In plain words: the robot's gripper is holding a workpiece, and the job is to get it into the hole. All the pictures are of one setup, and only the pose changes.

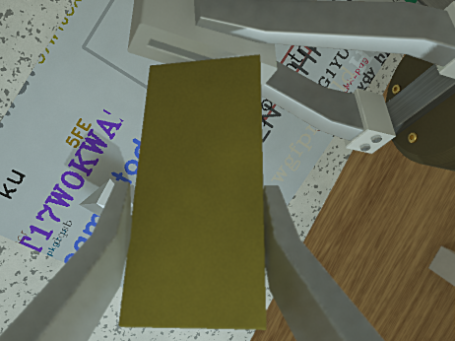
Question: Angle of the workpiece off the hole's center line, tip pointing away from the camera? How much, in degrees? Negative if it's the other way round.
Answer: -4
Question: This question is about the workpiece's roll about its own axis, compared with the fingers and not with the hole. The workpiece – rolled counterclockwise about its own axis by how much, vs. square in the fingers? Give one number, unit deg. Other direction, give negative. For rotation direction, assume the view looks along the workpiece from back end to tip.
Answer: 12
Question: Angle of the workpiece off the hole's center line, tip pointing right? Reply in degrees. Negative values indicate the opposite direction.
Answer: 2
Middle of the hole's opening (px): (203, 60)
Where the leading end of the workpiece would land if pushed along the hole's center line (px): (204, 59)
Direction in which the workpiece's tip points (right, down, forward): [0.06, -0.86, 0.51]

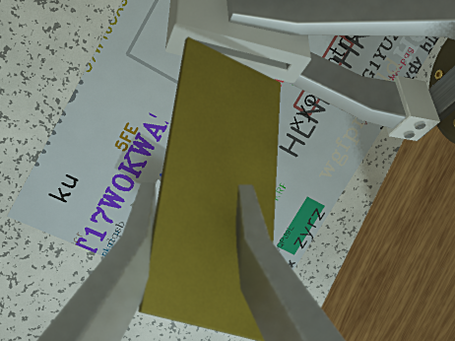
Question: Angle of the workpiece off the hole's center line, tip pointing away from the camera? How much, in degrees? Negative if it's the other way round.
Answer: -4
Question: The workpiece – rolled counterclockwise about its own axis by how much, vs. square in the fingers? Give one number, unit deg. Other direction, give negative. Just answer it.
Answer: -30
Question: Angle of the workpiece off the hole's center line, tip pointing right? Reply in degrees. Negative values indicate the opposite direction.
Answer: 5
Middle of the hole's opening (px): (238, 54)
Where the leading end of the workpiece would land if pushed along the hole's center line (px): (234, 45)
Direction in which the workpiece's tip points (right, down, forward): [0.13, -0.86, 0.49]

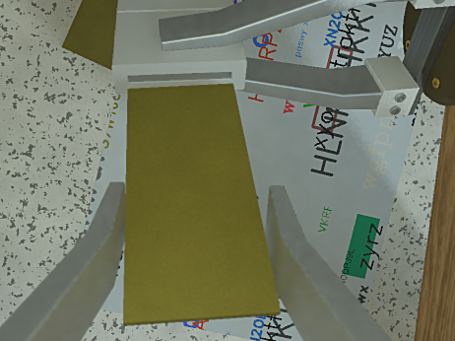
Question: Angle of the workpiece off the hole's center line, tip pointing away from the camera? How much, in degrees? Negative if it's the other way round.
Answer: 0
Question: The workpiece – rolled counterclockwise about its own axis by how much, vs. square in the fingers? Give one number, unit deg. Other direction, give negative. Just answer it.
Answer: 0
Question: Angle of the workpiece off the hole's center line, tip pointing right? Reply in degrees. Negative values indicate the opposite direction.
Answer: -1
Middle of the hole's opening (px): (179, 77)
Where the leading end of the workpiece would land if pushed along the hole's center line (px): (179, 68)
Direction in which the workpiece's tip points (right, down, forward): [-0.07, -0.72, 0.69]

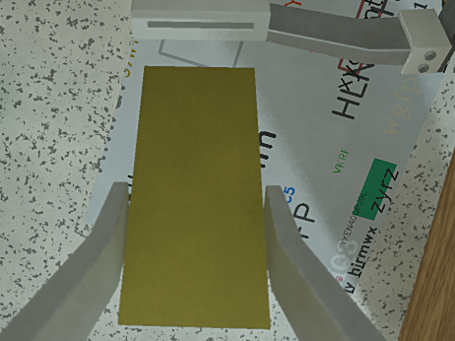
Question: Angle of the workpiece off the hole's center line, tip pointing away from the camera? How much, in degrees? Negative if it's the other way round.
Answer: 0
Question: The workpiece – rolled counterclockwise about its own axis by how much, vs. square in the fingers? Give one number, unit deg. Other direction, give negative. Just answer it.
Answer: 0
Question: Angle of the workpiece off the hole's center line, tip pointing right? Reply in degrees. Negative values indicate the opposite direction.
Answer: 0
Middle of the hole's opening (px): (200, 25)
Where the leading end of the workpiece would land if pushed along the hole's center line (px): (200, 25)
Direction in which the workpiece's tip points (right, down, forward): [0.03, -0.83, 0.56]

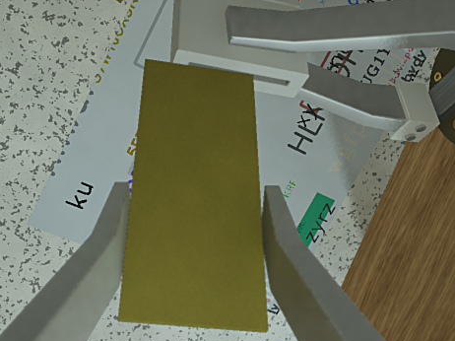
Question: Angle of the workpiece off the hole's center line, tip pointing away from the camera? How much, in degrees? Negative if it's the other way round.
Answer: 1
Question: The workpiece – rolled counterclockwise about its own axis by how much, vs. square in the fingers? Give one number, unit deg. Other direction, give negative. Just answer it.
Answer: -11
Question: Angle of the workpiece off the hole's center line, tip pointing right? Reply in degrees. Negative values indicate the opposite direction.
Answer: 0
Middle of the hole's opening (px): (239, 74)
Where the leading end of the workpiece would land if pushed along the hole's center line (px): (199, 53)
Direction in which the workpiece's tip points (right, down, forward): [0.03, -0.83, 0.56]

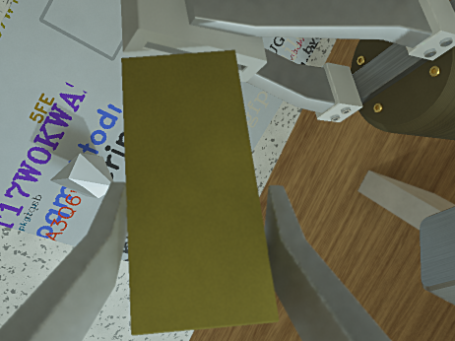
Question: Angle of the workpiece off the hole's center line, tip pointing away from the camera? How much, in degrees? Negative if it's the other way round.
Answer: 0
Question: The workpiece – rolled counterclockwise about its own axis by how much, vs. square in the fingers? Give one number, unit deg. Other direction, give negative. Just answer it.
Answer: 0
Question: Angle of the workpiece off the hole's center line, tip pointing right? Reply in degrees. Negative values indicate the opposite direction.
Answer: 0
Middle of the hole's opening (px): (197, 57)
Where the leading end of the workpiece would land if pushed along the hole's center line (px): (177, 48)
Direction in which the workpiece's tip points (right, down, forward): [-0.09, -0.89, 0.45]

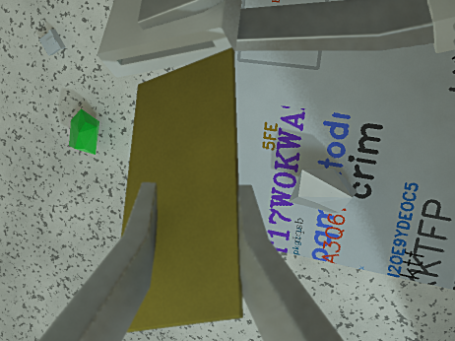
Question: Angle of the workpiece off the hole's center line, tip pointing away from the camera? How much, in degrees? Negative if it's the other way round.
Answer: 4
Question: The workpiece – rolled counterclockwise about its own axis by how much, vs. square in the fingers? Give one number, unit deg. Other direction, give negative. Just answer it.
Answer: 31
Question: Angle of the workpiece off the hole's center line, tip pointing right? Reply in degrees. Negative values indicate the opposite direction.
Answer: -6
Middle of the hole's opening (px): (163, 54)
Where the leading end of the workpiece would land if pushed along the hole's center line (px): (187, 50)
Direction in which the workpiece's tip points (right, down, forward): [0.03, -0.83, 0.56]

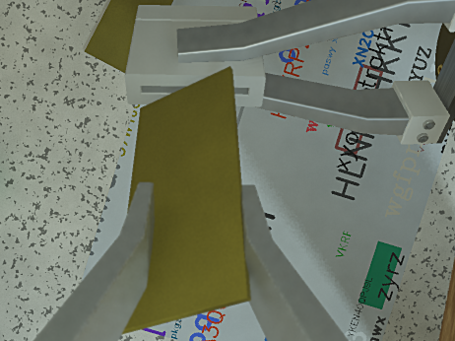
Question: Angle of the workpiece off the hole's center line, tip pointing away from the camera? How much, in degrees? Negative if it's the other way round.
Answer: 0
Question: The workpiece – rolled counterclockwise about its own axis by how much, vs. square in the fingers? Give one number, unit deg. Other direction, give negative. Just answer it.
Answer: 31
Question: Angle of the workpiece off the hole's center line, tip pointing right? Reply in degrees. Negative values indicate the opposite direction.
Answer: -1
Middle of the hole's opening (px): (194, 90)
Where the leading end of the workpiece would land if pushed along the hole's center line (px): (184, 86)
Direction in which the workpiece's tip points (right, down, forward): [0.01, -0.71, 0.71]
